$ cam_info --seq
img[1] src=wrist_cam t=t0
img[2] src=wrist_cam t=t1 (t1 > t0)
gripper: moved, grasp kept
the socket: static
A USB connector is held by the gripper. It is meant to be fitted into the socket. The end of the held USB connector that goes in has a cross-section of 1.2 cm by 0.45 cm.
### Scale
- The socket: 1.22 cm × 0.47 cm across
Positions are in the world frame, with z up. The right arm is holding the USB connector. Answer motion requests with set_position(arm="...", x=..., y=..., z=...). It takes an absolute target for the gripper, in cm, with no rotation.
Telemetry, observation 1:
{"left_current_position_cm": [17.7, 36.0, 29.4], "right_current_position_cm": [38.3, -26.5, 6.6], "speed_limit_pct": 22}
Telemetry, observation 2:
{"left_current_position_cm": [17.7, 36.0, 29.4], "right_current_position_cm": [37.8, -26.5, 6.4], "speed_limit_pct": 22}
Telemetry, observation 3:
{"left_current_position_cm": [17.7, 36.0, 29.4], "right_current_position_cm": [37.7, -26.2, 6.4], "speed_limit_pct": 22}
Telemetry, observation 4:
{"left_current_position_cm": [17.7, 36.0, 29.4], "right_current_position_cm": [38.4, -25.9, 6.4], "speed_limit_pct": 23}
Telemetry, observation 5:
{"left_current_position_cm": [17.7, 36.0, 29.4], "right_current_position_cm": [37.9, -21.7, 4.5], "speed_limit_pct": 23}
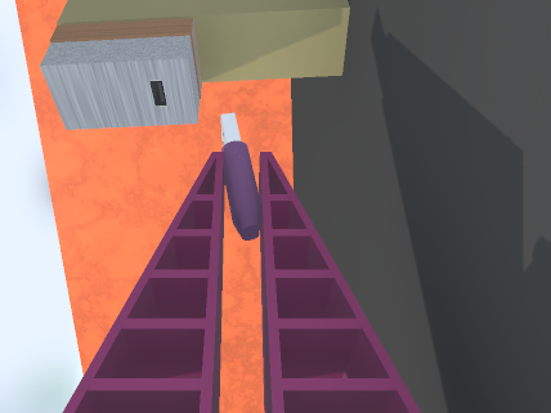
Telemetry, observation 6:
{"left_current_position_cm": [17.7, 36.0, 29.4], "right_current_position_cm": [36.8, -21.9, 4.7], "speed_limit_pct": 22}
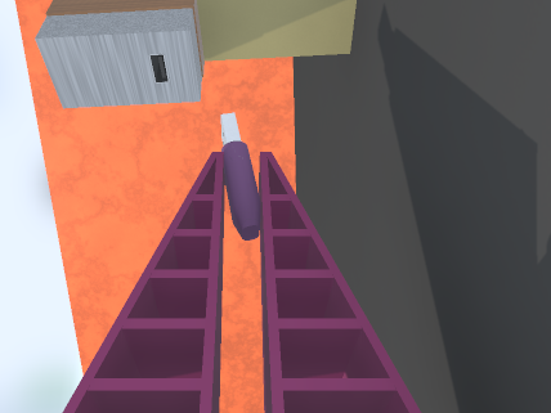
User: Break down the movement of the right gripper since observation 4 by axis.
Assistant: [-1.6, 4.0, -1.7]
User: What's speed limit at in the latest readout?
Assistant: 22%
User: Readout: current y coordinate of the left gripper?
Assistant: 36.0
